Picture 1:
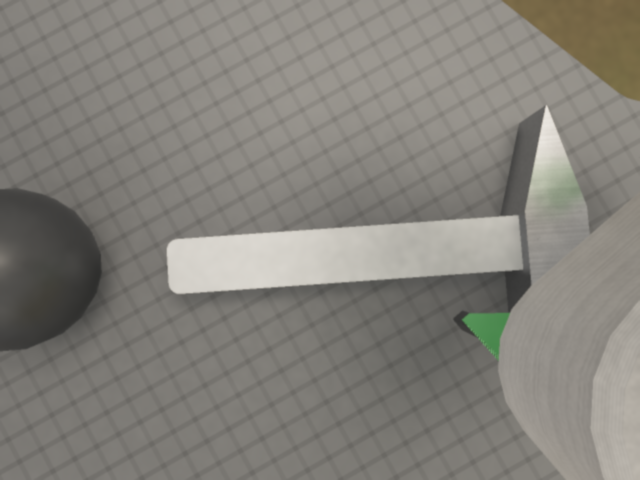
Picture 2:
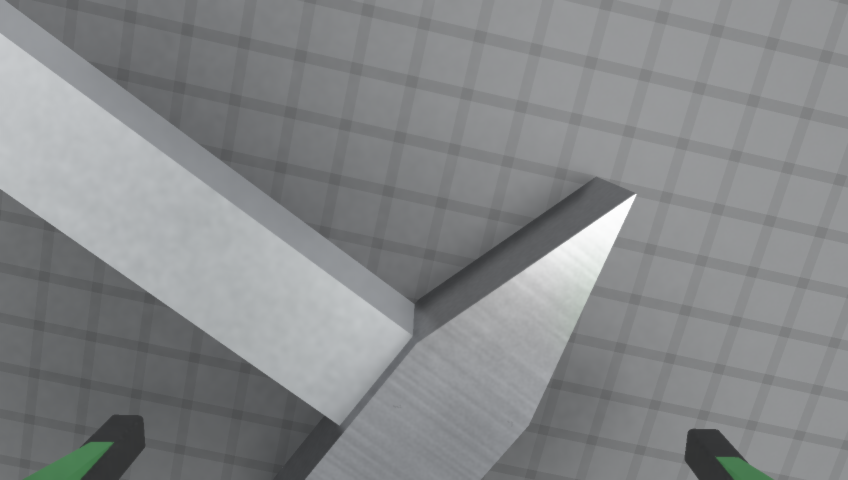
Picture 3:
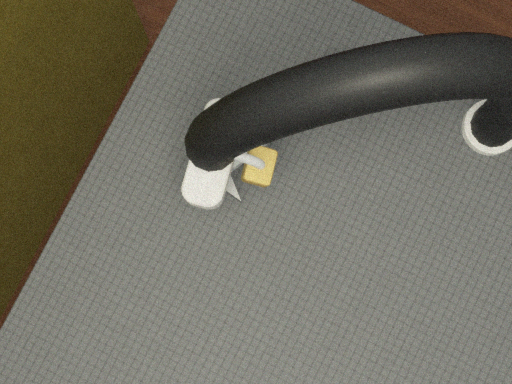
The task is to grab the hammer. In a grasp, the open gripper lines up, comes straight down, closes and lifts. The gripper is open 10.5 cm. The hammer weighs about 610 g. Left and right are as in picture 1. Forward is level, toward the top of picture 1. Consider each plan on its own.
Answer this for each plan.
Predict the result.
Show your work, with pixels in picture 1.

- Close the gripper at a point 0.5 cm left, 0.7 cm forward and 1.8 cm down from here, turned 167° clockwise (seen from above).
Open fingertips: (462, 313) and (588, 142)
Their height above the table: 1.5 cm
Way in: clear.
The fingers overlap it by 1.3 cm from their tips.
They meet a corner or a slope.
That's too steep for friction to hold.
Answer: It slips out of the fingers as they lift.

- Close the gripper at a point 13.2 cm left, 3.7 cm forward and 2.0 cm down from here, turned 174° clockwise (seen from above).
Open fingertips: (192, 243) and (341, 92)
Their height above the table: 1.3 cm
Way in: a finger hits the hammer at (175, 246).
Answer: A finger hits the hammer on the way in.
